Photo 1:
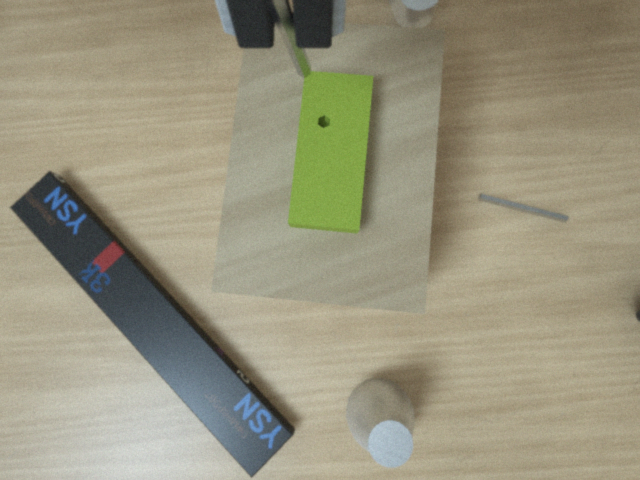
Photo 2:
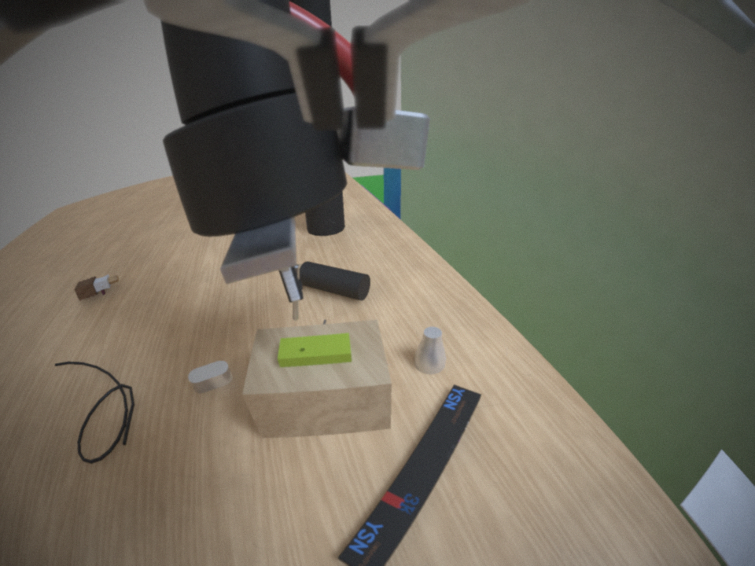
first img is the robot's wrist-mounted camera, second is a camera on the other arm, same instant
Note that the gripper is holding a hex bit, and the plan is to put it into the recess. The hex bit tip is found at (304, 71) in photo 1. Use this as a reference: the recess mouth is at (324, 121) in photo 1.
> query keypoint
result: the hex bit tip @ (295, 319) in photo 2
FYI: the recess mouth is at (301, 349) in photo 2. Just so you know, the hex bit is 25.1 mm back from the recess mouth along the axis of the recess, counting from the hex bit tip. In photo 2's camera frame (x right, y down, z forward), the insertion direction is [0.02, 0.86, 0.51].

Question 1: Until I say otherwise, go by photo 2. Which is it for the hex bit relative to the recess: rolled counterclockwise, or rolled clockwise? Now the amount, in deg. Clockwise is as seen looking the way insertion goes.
counterclockwise, 6 deg
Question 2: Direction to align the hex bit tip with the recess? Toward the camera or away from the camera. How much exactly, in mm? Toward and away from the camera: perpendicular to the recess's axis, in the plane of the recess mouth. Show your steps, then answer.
Photo 2: tip at (295, 319), recess at (301, 349)
Photo 1: tip at (304, 71), recess at (324, 121)
Let g be the gap along the axis, d the offset away from photo 2's camera, and s the offset to the right in photo 2
s ≈ -0.2 mm
In photo 2 it looks 16.8 mm out along the axis: 0.76 g + 0.65 d = 16.8
In photo 1 it looks -3.4 mm across the axis (right is positive): 1.0 d + 0.02 s = -3.4
Solving: g = 25.0 mm, d = -3.4 mm
=> away, 3.4 mm
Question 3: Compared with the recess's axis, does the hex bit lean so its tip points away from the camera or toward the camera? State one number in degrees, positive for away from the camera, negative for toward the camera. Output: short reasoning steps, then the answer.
Tip at (295, 319)
30 mm back along its center line: (296, 272)
If it were straight, that would be at (286, 270)
The difference has a component of 2.6 px toward the camera
At about 0.94 px/mm, that's 2.6 / 0.94 = 2.8 mm
Its top leans asin(2.8 / 30) = 5° that way, so its tip points away from the camera
=> 5
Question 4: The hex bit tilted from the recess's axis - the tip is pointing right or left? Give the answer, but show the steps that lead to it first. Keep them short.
Tip at (295, 319)
30 mm back along its center line: (296, 272)
If it were straight, that would be at (286, 270)
The difference has a component of 8.9 px right
At about 2.02 px/mm, that's 8.9 / 2.02 = 4.4 mm
Its top leans asin(4.4 / 30) = 8° that way, so its tip points left
=> left
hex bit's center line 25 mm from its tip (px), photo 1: (278, 3)
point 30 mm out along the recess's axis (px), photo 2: (293, 308)
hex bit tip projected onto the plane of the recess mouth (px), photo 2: (302, 353)
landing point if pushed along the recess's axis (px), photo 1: (311, 121)
